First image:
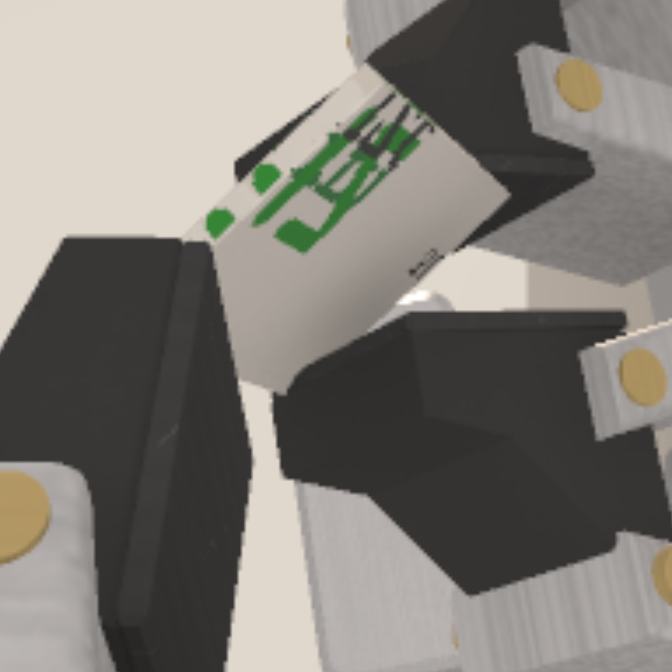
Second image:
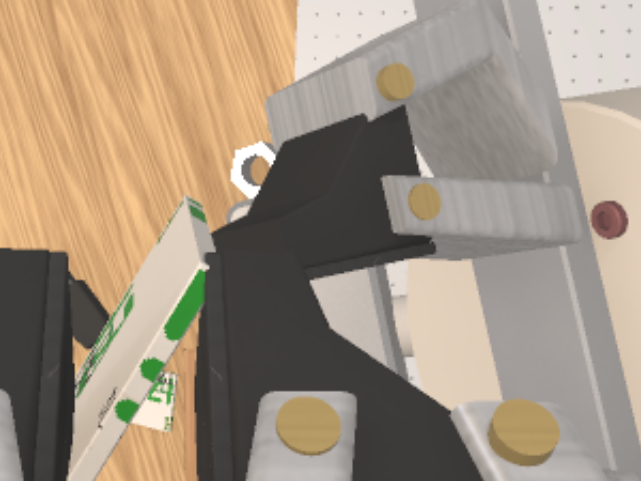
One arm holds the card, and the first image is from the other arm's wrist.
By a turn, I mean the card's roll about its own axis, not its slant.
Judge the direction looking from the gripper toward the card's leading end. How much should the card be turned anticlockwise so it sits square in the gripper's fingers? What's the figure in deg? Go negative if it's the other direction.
30
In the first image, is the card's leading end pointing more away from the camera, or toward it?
Toward
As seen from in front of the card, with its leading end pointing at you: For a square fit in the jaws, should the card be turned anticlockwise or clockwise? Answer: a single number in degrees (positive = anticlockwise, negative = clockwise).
-30
